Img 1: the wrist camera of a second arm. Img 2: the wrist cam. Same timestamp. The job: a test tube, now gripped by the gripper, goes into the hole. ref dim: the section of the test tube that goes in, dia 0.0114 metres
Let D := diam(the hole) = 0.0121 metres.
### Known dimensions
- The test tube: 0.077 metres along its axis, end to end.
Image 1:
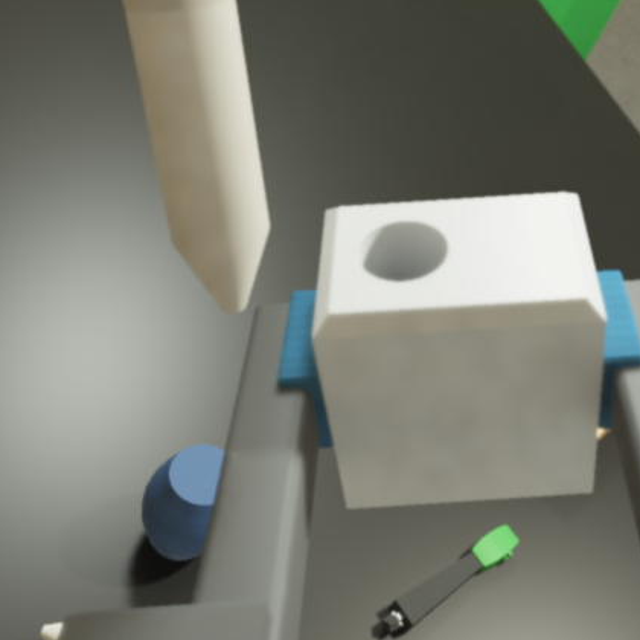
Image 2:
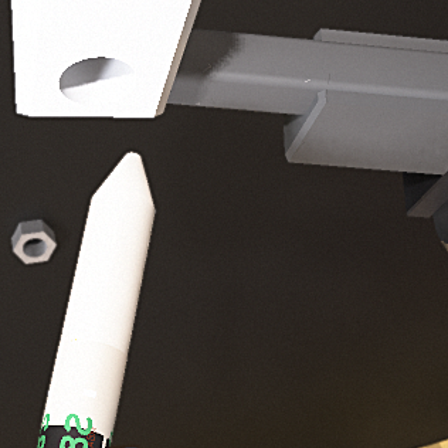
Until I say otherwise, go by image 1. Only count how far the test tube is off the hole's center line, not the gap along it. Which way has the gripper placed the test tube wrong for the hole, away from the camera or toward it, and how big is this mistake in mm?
Toward the camera, 4.9 mm.
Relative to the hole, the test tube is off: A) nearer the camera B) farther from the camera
A
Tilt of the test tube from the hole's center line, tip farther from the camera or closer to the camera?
Closer
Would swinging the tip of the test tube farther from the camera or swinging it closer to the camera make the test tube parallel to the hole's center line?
Farther
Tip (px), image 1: (234, 307)
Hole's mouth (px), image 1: (403, 250)
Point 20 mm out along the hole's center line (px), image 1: (389, 124)
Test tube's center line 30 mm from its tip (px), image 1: (192, 72)
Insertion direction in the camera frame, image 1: [0.04, 0.79, 0.62]
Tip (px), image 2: (133, 157)
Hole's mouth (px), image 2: (97, 82)
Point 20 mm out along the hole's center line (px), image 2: (106, 197)
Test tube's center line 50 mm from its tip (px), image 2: (78, 421)
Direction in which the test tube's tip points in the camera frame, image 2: [0.20, -0.93, 0.31]
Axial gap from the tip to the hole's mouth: 0.5 mm
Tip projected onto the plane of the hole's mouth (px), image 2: (133, 154)
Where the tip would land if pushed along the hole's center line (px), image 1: (234, 310)
